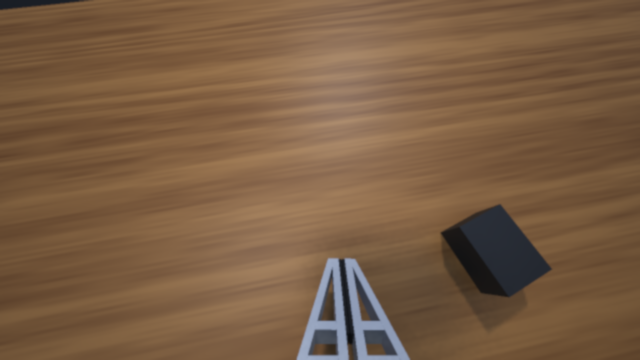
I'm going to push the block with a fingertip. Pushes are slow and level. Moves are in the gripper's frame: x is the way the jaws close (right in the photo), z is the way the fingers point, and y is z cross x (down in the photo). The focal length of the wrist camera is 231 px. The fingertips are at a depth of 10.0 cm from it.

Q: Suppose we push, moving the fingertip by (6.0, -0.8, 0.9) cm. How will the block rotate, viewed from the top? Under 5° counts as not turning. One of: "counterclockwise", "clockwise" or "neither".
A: clockwise
